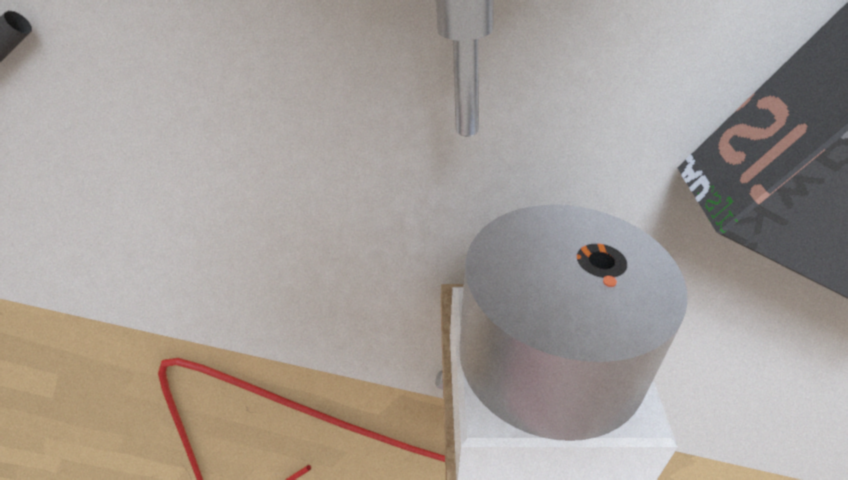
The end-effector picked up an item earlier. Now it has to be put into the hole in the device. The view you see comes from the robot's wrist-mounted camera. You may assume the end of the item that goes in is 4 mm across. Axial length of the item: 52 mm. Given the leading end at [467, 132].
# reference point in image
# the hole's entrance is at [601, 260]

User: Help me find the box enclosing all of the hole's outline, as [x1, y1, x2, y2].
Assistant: [588, 251, 615, 269]
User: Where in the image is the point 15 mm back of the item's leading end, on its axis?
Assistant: [465, 48]
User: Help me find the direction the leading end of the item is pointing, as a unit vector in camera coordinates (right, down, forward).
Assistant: [0.07, 0.74, 0.67]
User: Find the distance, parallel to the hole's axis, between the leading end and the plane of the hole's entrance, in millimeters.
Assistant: 11.8 mm
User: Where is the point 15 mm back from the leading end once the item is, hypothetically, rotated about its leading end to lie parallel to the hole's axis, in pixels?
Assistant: [472, 48]
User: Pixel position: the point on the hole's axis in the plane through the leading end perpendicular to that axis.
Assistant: [619, 202]
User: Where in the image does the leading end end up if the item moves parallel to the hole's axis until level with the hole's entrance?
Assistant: [463, 187]
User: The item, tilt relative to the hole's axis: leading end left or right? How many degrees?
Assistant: 4 deg right
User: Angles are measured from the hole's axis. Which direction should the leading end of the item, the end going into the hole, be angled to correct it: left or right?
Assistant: left
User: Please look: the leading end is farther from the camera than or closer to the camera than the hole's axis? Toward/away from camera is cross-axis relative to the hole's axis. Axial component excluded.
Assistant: Farther
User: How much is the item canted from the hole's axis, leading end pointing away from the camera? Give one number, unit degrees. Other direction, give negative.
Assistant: +1
